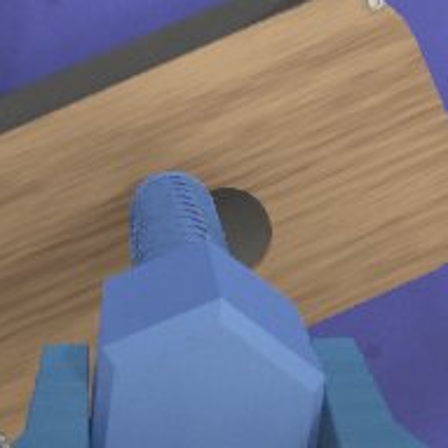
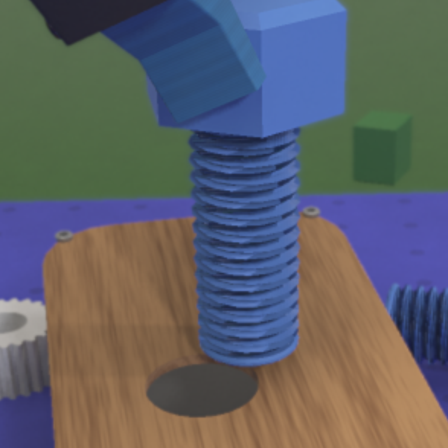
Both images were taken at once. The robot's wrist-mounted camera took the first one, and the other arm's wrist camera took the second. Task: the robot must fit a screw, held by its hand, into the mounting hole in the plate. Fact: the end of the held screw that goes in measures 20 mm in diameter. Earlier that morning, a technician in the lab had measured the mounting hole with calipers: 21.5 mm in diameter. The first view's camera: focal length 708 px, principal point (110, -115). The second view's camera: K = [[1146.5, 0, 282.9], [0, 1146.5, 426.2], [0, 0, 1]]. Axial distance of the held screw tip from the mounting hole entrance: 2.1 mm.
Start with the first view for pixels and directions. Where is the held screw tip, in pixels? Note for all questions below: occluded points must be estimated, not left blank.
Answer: (172, 212)
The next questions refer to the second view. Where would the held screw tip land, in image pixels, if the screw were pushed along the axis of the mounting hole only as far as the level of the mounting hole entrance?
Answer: (249, 352)
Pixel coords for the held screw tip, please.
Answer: (248, 342)
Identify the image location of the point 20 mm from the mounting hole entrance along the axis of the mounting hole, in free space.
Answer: (196, 290)
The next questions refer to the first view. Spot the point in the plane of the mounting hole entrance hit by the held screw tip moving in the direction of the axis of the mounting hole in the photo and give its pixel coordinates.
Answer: (171, 207)
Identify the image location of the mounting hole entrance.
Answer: (226, 233)
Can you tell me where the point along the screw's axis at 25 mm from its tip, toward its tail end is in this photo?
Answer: (181, 271)
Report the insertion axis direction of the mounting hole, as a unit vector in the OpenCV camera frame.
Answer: [-0.02, 0.00, 1.00]
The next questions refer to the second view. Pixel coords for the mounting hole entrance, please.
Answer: (202, 384)
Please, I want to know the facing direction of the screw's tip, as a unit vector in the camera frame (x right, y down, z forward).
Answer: [0.00, 0.83, 0.55]
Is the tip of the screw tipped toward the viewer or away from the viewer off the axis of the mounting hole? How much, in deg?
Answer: 2° toward
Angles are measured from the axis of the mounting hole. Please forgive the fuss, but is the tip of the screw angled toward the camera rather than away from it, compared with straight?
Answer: Yes
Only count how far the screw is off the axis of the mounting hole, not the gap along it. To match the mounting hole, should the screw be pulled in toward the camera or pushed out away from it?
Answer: Pulled in
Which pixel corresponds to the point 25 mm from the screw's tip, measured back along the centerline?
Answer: (246, 223)
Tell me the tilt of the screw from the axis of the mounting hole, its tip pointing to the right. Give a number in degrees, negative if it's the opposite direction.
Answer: 0
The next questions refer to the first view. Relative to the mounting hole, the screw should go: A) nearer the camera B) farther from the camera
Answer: B
